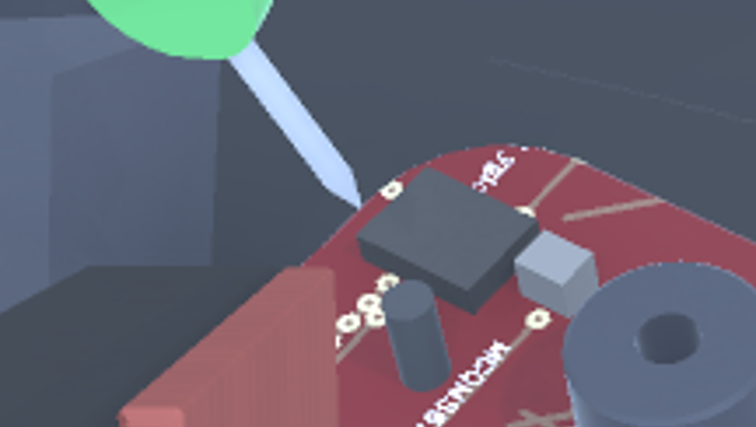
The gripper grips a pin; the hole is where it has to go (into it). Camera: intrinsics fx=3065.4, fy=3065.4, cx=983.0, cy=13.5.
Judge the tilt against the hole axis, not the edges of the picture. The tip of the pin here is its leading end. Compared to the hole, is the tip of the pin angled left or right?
Right.
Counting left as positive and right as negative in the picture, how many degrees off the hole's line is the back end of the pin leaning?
18°
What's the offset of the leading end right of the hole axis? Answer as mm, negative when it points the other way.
-17.8
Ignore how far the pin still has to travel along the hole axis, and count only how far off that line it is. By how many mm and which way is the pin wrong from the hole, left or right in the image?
17.8 mm left
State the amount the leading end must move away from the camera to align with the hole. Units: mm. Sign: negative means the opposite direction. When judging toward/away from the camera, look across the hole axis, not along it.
-13.2
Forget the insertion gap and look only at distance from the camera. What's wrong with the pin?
Too far from the camera.
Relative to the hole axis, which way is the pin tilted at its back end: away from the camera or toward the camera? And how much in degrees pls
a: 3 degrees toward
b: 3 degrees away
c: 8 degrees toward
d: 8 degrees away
d
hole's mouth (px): (668, 338)
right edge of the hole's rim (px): (700, 330)
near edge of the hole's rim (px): (675, 363)
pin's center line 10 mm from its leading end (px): (284, 106)
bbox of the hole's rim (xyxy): [635, 313, 701, 364]
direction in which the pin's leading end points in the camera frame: [0.37, 0.69, 0.62]
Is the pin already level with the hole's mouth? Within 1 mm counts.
no
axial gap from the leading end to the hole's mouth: 5.0 mm
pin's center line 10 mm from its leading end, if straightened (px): (332, 103)
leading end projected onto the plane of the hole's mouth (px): (373, 256)
